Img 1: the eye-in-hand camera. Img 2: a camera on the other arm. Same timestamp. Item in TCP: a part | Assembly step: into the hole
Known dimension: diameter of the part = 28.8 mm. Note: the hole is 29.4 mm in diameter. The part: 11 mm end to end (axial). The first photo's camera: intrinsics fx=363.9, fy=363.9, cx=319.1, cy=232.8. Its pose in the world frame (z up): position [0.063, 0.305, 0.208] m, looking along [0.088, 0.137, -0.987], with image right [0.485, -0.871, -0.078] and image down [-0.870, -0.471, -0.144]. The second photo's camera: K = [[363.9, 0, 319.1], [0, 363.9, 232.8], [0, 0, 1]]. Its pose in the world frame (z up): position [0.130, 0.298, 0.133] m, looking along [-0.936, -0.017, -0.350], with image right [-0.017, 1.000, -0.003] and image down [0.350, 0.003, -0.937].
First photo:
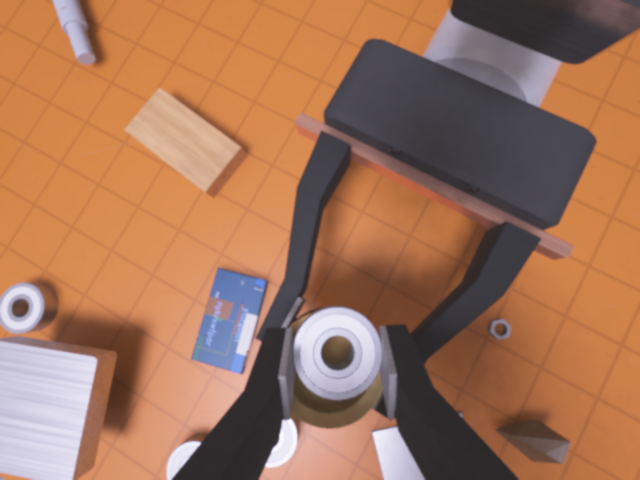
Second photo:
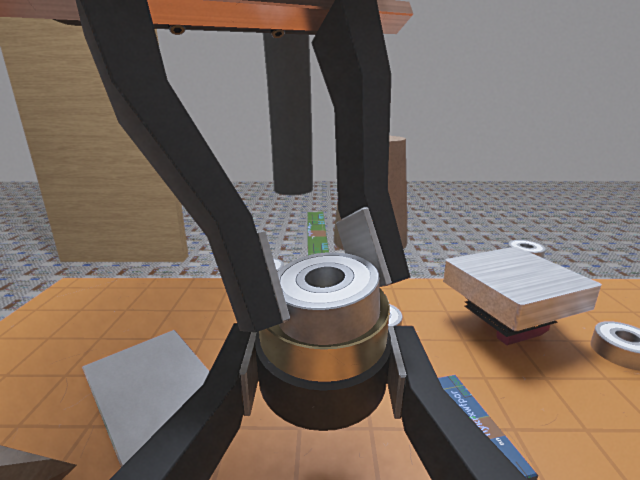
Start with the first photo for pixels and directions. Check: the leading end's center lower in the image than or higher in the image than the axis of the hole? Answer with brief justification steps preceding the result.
Leading end at (335, 347), hole at (328, 367)
Gap along the axis ≈ 2.4 mm
Pushed straight in, it lands at (335, 347)
Its miss has a component of 20.4 px toward the top of the picture
Scale that way ≈ 2.99 px/mm
Offset = 20.4 / 2.99 = 6.8 mm
Final answer: higher
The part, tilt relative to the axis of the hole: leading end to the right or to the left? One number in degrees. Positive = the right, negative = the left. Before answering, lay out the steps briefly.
Leading end at (335, 347)
10 mm back along its center line: (337, 352)
If it were straight, that would be at (335, 350)
The difference has a component of 2.1 px to the right
At about 3.12 px/mm, that's 2.1 / 3.12 = 0.7 mm
Its rear end leans asin(0.7 / 10) = 4° that way, so its leading end points to the left
Final answer: -4
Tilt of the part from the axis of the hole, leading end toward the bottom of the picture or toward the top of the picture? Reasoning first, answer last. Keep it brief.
Leading end at (335, 347)
10 mm back along its center line: (337, 352)
If it were straight, that would be at (335, 350)
The difference has a component of 2.5 px toward the bottom of the picture
At about 3.27 px/mm, that's 2.5 / 3.27 = 0.8 mm
Its rear end leans asin(0.8 / 10) = 5° that way, so its leading end points toward the top of the picture
Final answer: up
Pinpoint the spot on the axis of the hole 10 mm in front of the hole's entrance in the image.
(328, 371)
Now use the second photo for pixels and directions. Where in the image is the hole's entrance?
(323, 300)
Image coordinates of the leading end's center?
(328, 309)
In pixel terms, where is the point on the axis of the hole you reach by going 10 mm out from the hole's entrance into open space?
(324, 272)
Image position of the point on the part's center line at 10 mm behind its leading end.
(325, 278)
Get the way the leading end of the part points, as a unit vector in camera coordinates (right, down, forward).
[0.09, 0.91, 0.40]
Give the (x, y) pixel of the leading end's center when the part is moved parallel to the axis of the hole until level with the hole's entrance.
(327, 316)
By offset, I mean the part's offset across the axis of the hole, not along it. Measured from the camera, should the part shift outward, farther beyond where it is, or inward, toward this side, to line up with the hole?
Outward
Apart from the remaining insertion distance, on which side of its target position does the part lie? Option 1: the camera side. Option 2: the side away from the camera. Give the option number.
1
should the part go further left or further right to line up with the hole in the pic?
further left
